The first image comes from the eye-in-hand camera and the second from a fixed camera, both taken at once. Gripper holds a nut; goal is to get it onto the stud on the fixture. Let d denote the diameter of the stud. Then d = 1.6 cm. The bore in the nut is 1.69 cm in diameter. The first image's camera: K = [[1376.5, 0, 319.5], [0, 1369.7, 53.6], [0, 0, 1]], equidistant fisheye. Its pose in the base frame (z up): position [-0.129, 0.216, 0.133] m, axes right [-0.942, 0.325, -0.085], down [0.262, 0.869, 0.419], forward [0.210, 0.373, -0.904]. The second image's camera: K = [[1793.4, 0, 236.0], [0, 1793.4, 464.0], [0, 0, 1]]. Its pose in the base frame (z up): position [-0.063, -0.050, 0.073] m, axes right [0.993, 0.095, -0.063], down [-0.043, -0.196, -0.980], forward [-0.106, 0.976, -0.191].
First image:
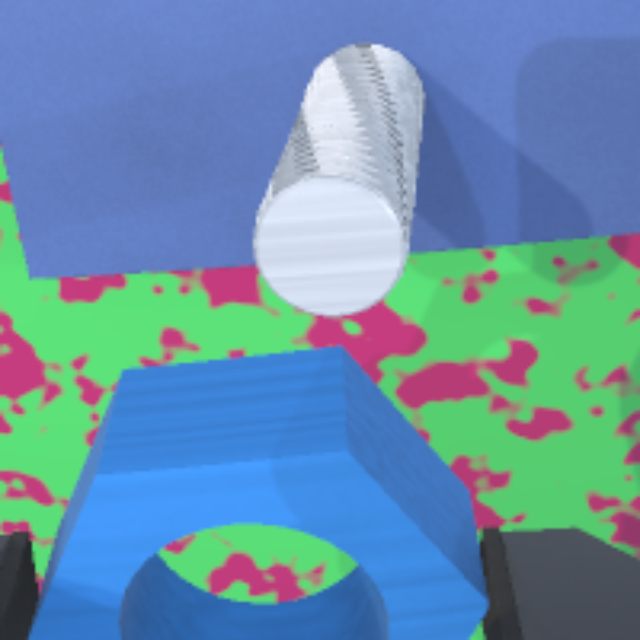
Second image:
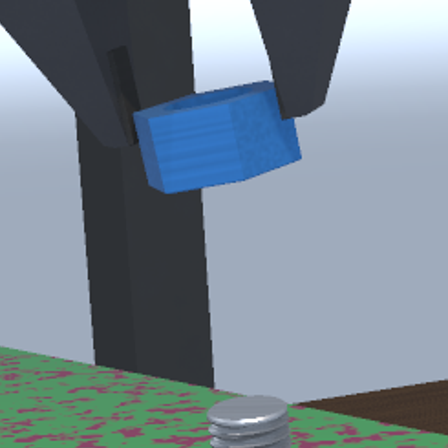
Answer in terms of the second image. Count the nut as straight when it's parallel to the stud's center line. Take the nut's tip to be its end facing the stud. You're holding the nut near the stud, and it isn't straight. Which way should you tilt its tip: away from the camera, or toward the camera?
away

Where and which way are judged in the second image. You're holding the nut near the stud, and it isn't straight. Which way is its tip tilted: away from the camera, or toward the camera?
toward

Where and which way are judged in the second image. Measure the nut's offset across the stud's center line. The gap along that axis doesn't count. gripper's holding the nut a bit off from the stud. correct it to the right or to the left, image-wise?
to the left

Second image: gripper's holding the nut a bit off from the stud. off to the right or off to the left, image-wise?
to the right

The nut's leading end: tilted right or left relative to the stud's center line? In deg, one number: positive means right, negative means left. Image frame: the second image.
6.1

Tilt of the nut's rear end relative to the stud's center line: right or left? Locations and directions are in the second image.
left
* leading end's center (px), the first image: (260, 511)
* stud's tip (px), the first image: (328, 250)
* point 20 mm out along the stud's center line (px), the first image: (305, 342)
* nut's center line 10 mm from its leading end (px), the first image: (255, 596)
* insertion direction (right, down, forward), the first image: [0.11, -0.27, 0.96]
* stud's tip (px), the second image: (246, 407)
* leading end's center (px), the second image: (224, 173)
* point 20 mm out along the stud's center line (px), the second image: (235, 305)
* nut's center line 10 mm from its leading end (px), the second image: (212, 118)
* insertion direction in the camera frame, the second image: [0.11, 0.93, 0.34]
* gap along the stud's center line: 45 mm
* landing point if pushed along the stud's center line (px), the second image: (250, 406)
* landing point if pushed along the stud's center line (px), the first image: (325, 257)
